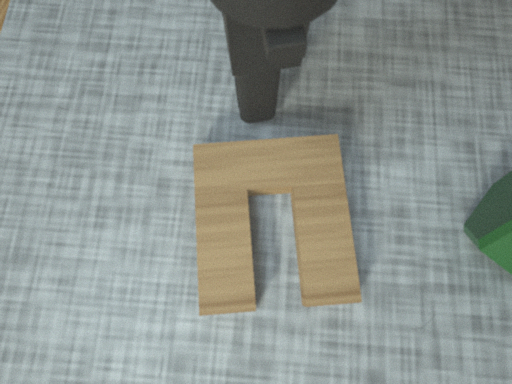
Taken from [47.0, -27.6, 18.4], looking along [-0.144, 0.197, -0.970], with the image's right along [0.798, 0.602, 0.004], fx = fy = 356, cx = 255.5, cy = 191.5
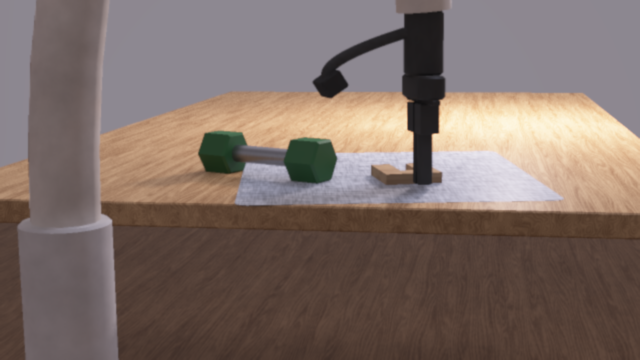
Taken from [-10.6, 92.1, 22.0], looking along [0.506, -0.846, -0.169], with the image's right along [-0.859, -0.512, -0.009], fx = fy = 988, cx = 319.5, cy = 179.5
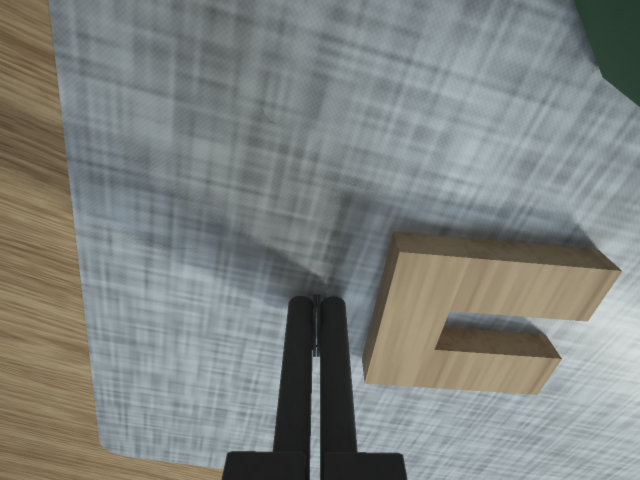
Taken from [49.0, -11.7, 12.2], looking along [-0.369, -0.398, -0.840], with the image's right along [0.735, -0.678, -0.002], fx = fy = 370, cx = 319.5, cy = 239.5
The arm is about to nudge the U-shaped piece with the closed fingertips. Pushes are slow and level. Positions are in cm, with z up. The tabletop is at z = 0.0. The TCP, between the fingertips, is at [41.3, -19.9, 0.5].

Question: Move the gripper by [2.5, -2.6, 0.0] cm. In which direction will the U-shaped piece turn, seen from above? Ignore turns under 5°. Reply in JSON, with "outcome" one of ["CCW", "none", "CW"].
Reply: {"outcome": "none"}
